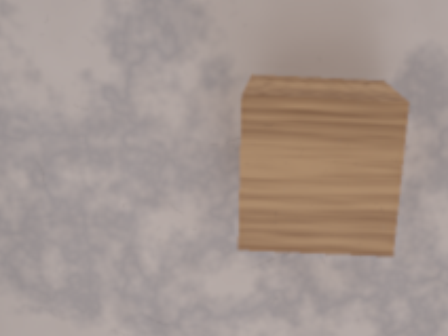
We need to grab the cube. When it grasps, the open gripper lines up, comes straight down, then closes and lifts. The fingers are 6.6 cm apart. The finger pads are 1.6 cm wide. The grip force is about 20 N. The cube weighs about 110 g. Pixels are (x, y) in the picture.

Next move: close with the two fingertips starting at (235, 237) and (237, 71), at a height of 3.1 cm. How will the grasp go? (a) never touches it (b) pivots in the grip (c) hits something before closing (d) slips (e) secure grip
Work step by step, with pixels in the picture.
Way in: clear.
The fingers overlap it by 2.5 cm from their tips.
Width at the pads: 5.5 cm
Once gripped, the pads press on it head-on.
Weight: about 110 g
Center of mass: (317, 158), 2.7 cm horizontally from the middle of where it's gripped
The pads can hold that.
Answer: e
